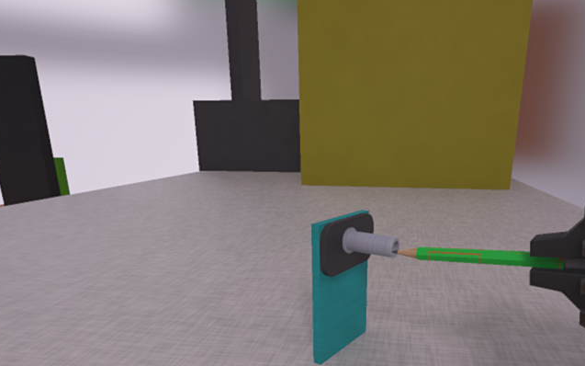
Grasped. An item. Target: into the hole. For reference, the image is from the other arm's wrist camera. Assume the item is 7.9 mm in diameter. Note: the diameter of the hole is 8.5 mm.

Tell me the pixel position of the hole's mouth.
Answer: [395, 247]
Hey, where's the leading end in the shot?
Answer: [391, 251]
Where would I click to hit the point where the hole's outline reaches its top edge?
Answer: [396, 241]
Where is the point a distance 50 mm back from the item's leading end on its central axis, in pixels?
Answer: [475, 256]
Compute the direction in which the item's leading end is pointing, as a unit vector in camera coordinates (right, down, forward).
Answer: [-0.82, -0.06, 0.56]
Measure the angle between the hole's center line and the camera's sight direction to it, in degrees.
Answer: 65 degrees
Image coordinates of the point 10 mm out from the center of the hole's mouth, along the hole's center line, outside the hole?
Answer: [410, 250]
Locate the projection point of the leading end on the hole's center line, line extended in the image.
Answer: [397, 248]
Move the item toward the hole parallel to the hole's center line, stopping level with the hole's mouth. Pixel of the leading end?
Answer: [390, 251]
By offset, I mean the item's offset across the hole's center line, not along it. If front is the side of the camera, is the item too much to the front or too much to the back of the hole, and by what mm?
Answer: Too much to the front, 6.8 mm.
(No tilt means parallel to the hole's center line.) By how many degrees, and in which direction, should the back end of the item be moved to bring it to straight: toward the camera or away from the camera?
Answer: 2°, away from the camera
